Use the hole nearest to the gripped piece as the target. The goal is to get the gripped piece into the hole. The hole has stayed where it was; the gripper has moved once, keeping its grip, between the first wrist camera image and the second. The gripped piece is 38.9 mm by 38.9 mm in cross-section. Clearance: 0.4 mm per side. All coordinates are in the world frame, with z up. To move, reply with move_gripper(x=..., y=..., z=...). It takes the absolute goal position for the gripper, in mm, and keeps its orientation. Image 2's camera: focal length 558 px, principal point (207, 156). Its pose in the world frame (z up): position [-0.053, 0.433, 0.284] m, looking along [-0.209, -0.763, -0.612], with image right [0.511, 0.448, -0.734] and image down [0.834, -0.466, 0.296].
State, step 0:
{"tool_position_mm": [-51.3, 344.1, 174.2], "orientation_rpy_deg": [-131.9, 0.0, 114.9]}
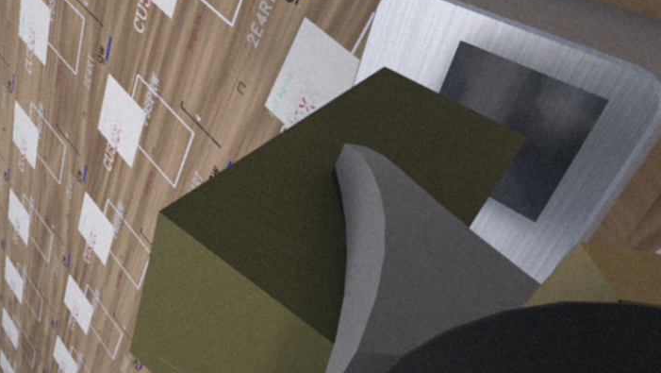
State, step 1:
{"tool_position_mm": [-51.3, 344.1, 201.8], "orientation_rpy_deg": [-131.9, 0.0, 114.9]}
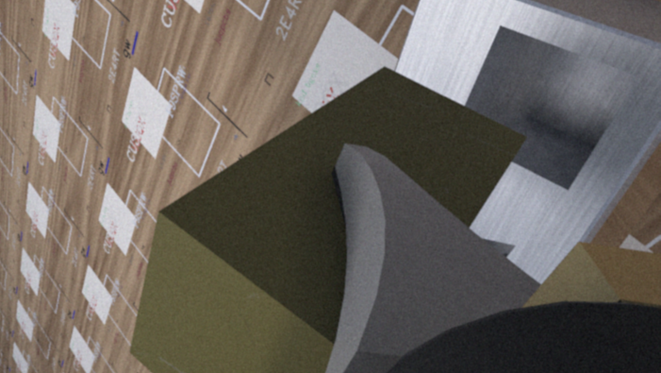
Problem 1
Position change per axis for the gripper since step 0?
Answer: [0.0, 0.0, 27.6]
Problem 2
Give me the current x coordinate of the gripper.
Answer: -51.3 mm
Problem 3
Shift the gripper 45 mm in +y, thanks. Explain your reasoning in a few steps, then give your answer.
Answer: Now at [-51.3, 344.1, 201.8]
Move by [0.0, 45.0, 0.0]
x: -51.3 + 0.0 = -51.3
y: 344.1 + 45.0 = 389.1
z: 201.8 + 0.0 = 201.8
=> move_gripper(x=-51.3, y=389.1, z=201.8)
